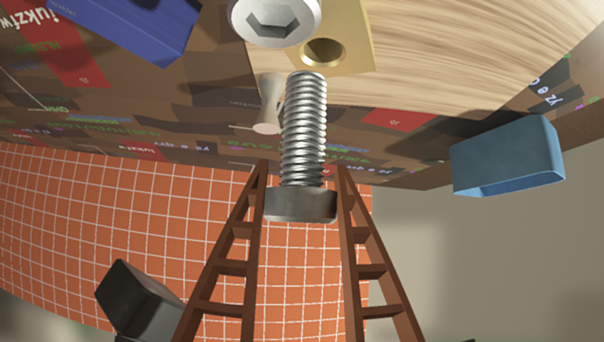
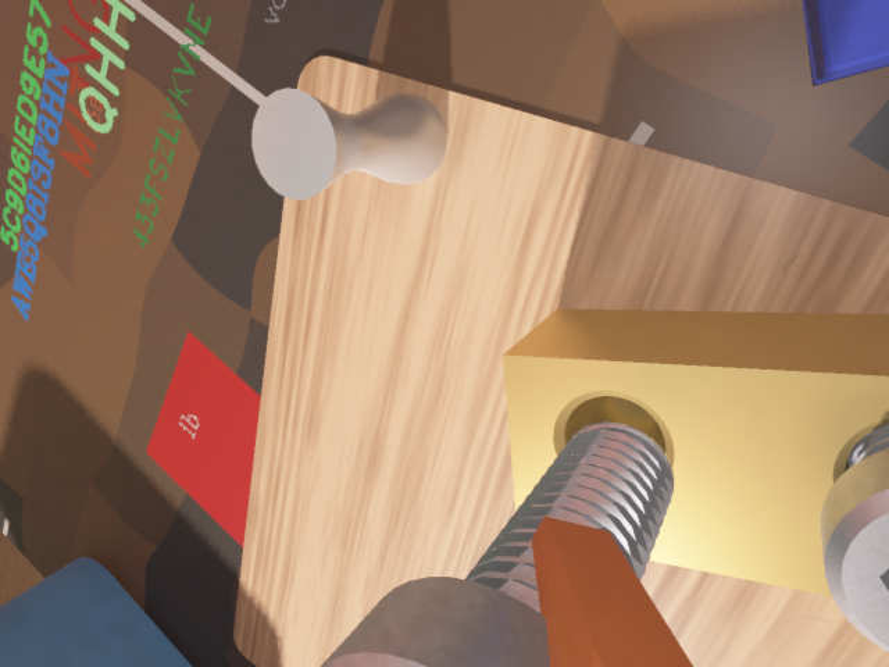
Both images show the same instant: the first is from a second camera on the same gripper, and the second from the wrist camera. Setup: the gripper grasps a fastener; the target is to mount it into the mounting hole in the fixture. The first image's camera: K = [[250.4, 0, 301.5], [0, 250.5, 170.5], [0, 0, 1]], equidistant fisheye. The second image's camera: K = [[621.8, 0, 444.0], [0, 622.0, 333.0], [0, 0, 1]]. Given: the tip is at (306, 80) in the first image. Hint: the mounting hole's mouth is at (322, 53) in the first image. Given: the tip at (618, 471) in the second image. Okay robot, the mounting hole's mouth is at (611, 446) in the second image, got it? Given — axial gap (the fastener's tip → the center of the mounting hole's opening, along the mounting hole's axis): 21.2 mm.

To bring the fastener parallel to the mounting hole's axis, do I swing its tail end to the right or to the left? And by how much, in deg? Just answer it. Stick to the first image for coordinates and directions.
0 deg

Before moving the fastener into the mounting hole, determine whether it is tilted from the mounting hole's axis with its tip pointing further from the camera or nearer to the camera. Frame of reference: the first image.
nearer

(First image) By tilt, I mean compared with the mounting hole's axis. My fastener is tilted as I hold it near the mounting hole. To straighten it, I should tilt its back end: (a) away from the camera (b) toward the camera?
b

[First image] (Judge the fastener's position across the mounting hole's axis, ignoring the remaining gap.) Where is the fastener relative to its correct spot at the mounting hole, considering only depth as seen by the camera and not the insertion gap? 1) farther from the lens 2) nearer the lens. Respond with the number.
2

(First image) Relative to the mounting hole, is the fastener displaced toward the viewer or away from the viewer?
Toward the viewer

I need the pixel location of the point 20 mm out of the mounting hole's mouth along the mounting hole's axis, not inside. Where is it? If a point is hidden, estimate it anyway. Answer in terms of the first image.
(322, 83)

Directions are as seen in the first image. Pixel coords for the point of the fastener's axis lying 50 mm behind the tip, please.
(301, 182)

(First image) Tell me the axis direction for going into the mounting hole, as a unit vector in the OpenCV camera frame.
[0.04, -0.97, 0.24]

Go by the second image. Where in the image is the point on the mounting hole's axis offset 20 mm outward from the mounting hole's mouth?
(586, 494)

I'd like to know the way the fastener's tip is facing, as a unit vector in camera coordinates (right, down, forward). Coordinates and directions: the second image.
[0.49, -0.27, 0.83]

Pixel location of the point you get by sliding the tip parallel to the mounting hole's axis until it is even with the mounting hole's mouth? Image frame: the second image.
(640, 422)

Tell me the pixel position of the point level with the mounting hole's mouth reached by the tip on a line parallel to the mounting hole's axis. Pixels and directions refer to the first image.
(307, 48)
